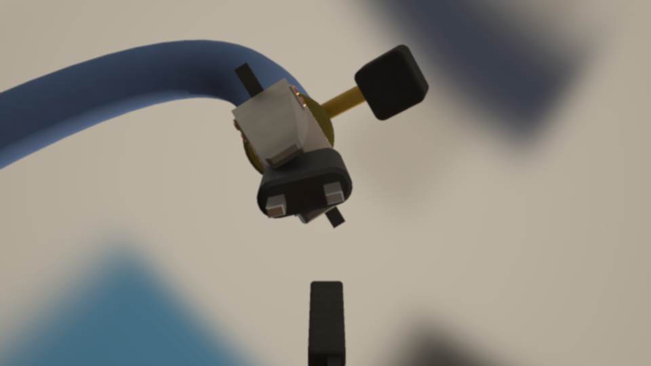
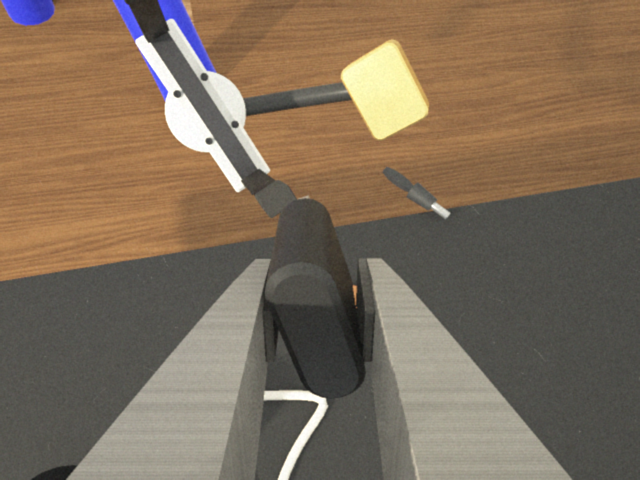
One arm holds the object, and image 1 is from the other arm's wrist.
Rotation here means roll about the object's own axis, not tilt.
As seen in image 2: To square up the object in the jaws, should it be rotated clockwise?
yes
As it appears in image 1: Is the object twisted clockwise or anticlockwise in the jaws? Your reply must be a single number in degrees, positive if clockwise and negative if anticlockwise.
18
